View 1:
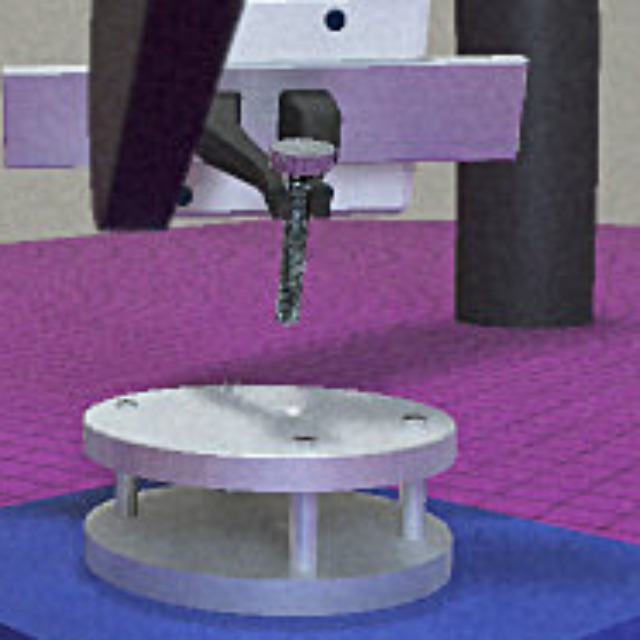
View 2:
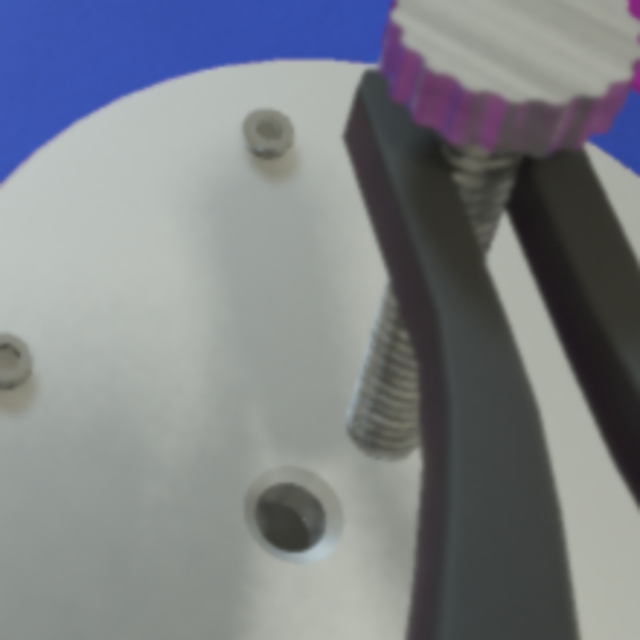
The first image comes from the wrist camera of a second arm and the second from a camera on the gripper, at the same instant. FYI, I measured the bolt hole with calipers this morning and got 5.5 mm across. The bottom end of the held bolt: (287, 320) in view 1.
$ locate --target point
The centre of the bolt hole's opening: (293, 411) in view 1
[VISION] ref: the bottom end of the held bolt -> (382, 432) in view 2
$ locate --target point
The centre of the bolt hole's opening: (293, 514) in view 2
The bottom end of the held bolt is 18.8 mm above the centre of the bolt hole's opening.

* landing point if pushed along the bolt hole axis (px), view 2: (313, 507)
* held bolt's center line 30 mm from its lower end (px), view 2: (488, 105)
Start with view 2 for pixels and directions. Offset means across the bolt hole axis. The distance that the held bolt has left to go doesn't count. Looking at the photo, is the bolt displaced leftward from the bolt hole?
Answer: No
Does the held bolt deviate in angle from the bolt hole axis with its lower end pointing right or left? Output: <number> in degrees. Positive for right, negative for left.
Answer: +2
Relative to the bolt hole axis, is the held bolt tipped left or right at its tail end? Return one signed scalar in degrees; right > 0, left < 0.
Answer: -2
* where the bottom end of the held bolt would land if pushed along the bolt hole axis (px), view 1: (285, 412)
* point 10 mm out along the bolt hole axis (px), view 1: (294, 363)
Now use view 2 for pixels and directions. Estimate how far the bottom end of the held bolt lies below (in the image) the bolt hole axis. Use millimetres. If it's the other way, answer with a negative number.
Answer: -0.5
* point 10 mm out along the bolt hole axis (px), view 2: (326, 477)
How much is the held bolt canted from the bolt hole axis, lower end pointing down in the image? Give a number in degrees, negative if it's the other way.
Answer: +17
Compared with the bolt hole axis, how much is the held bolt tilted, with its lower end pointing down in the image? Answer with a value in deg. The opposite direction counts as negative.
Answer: +17
